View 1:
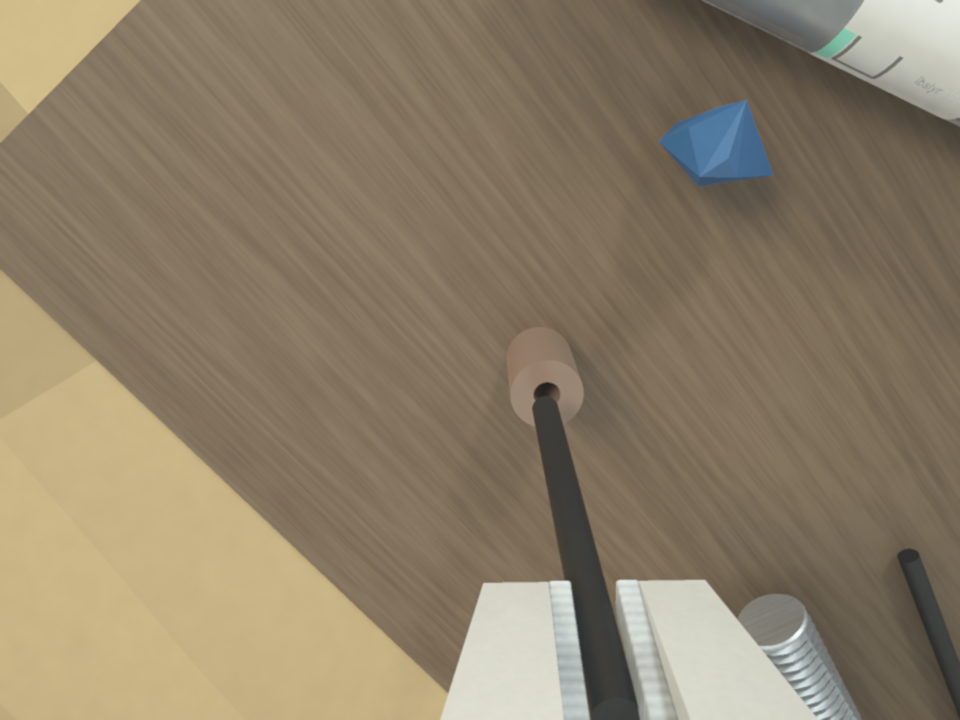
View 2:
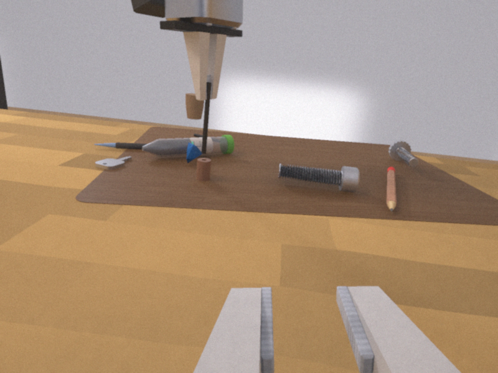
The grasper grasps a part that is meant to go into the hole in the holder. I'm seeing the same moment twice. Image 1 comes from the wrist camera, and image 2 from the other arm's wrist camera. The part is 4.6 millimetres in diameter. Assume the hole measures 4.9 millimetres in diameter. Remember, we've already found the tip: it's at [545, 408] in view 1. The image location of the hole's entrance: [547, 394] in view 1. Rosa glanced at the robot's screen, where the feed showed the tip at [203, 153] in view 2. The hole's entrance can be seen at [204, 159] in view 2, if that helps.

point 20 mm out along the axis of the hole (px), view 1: [557, 443]
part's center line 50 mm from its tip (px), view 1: [588, 598]
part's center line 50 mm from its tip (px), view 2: [207, 100]
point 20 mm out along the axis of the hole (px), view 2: [205, 139]
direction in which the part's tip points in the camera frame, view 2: [-0.12, 0.94, 0.33]
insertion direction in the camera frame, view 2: [-0.09, 0.94, 0.33]
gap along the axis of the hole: 6.8 mm
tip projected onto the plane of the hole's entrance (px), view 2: [203, 159]
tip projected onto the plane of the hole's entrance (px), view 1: [542, 393]

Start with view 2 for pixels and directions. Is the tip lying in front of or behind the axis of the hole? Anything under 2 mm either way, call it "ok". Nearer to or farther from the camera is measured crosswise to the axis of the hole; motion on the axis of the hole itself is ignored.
ok

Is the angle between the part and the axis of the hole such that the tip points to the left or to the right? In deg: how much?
left, 1 degree
